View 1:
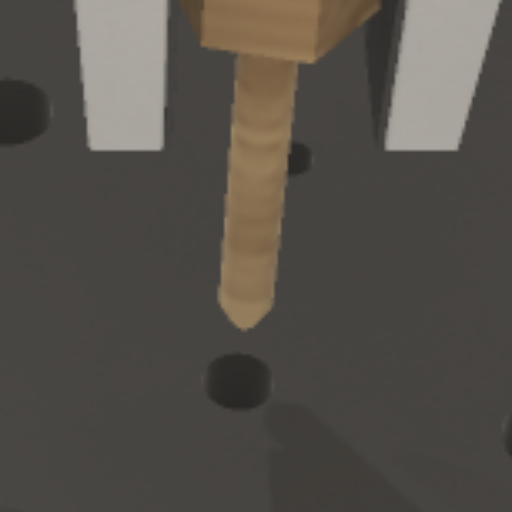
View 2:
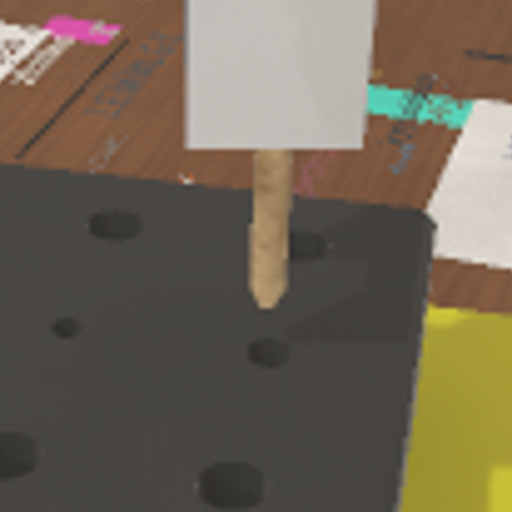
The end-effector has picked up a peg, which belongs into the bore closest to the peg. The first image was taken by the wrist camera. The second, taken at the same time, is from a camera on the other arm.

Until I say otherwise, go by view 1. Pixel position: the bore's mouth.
(238, 381)

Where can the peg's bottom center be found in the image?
(244, 320)

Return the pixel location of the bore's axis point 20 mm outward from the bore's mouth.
(254, 222)

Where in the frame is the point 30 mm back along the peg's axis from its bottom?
(268, 49)

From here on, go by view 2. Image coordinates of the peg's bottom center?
(267, 304)

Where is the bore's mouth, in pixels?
(269, 352)

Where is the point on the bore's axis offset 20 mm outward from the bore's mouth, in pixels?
(275, 218)

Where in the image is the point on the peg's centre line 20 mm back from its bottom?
(273, 163)

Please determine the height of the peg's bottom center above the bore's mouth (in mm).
7 mm

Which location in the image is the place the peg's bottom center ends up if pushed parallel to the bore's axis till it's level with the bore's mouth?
(265, 352)

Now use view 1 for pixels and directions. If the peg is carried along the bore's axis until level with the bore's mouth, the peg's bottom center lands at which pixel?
(238, 376)

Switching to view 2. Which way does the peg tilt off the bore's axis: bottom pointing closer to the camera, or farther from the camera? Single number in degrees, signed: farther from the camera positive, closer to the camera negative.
0
